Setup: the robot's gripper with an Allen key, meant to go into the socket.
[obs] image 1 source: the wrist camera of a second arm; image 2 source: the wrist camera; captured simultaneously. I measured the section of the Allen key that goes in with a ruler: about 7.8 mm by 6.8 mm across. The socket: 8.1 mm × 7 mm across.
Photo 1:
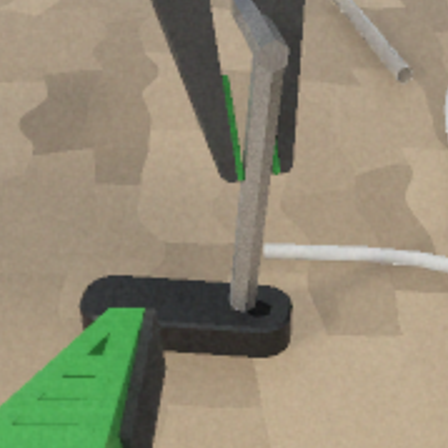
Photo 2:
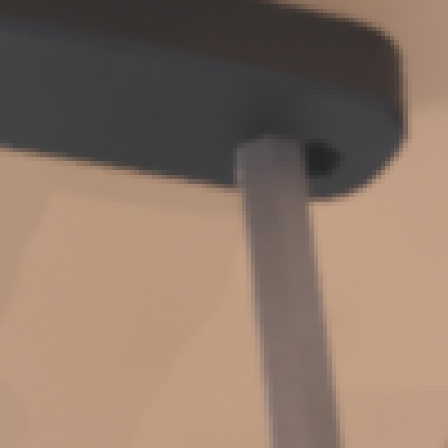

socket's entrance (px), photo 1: (258, 309)
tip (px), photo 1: (241, 304)
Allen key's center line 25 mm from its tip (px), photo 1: (249, 232)
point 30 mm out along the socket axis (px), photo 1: (259, 220)
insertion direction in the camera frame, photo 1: [-0.04, 0.73, 0.68]
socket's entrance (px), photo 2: (308, 160)
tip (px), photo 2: (268, 151)
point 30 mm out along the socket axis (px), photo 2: (318, 408)
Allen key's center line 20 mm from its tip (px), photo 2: (289, 315)
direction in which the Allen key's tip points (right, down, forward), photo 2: [-0.12, -0.93, 0.35]
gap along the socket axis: 0 mm
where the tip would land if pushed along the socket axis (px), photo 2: (268, 147)
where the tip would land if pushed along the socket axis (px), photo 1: (241, 306)

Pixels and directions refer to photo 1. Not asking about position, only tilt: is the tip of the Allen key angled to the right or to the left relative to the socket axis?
left

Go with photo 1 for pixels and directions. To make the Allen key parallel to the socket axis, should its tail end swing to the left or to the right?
left

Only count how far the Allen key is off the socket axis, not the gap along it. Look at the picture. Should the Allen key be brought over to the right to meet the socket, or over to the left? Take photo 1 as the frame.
right

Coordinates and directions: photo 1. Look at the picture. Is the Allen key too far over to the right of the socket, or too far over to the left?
left

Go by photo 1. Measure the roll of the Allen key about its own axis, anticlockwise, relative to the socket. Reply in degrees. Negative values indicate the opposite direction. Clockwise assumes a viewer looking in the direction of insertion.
19

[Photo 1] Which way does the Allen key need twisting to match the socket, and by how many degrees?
Clockwise, 19°

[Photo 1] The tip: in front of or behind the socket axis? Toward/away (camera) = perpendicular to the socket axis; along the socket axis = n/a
behind

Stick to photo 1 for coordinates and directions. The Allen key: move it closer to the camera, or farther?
Closer
